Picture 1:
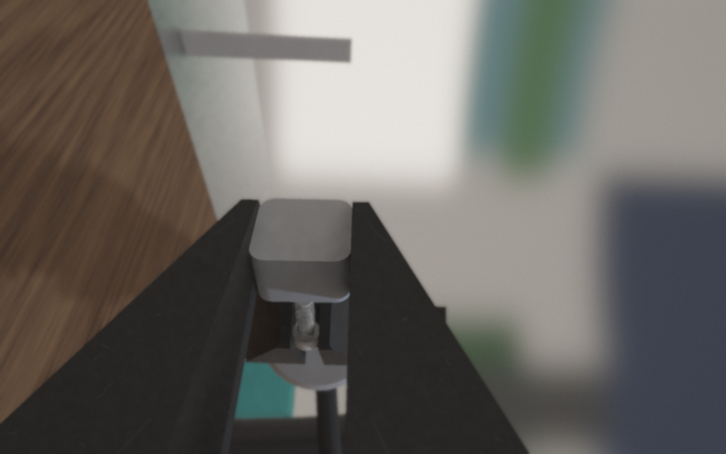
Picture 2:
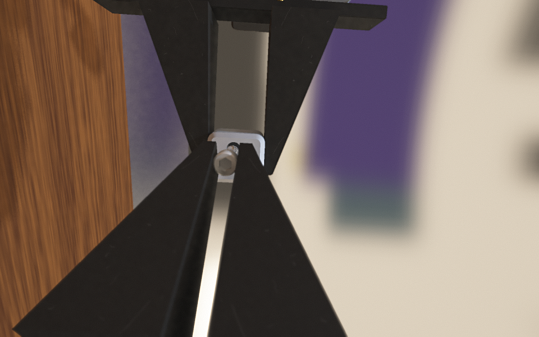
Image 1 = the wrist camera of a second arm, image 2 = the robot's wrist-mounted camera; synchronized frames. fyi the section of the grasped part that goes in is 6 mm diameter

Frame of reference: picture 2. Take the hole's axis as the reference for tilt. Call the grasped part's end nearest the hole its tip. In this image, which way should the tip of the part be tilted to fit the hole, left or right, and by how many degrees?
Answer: Left, 1.9 degrees
